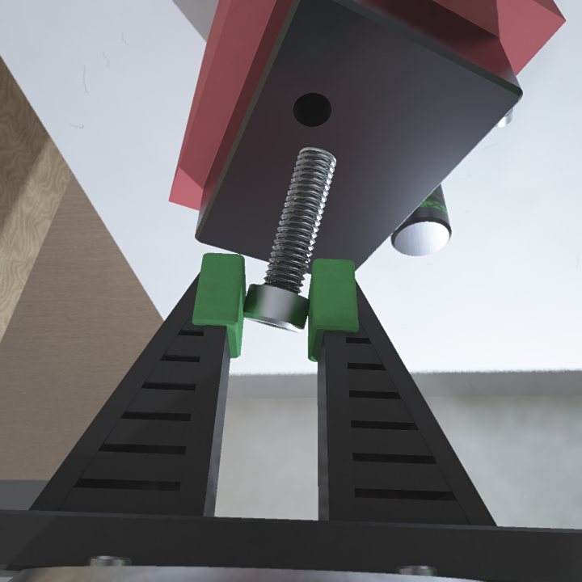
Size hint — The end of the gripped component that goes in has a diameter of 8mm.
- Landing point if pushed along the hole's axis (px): (317, 101)
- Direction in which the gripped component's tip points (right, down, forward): [0.26, -0.95, 0.14]
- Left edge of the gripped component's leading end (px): (299, 152)
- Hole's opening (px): (312, 110)
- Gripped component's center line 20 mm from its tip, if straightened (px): (319, 231)

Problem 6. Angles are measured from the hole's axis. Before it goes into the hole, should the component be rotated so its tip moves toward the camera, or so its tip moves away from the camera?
It should be rotated so its tip moves away from the camera.
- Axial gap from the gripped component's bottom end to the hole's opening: 18.5 mm
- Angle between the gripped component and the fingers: 29°

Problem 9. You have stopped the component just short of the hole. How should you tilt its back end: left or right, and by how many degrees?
Right, 15°

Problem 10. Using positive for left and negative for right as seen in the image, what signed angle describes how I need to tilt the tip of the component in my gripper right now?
15°
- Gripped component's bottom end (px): (318, 156)
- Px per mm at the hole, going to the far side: 3.9

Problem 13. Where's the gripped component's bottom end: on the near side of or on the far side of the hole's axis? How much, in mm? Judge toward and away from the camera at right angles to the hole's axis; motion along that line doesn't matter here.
Near side, 2.2 mm

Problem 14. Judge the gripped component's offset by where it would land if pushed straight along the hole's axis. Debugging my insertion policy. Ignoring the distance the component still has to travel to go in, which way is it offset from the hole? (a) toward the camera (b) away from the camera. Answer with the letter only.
a
